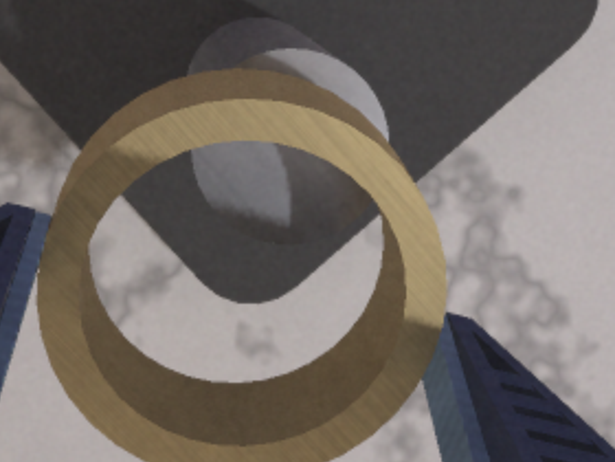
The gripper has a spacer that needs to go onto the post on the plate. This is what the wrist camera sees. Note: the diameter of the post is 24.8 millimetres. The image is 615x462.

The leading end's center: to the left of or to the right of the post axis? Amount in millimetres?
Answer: left, 7.0 mm

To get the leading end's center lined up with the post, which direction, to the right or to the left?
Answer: right

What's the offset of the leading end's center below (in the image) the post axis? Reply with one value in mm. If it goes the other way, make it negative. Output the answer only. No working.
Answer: +11.0

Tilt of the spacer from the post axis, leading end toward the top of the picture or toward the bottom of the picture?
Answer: up

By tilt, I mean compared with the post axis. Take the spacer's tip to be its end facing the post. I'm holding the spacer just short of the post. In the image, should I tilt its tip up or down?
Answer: Down
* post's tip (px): (290, 147)
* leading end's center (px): (237, 247)
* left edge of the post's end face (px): (191, 148)
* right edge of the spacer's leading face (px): (419, 245)
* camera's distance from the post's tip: 13.9 cm
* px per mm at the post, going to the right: 8.0
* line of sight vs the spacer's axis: 22.7 degrees
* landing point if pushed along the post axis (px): (234, 235)
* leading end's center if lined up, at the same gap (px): (296, 156)
